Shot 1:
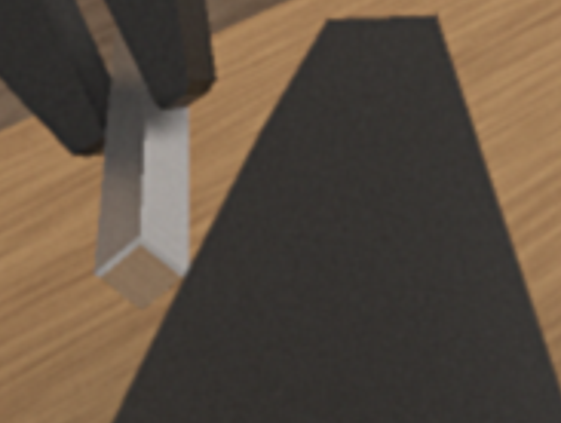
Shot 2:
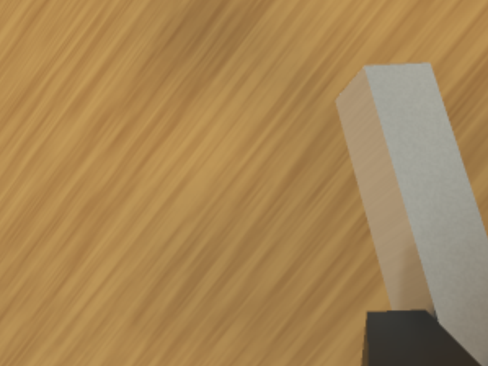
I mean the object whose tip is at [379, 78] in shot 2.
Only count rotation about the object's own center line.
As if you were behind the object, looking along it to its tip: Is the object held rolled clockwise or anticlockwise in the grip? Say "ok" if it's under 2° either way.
clockwise
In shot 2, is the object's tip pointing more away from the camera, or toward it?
away
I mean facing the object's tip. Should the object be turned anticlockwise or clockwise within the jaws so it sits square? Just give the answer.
clockwise
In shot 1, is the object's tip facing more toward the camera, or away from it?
toward
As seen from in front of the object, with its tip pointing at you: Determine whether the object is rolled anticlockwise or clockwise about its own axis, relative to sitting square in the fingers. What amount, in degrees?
anticlockwise, 6°
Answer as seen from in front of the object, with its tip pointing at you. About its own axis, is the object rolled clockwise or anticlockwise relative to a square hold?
anticlockwise
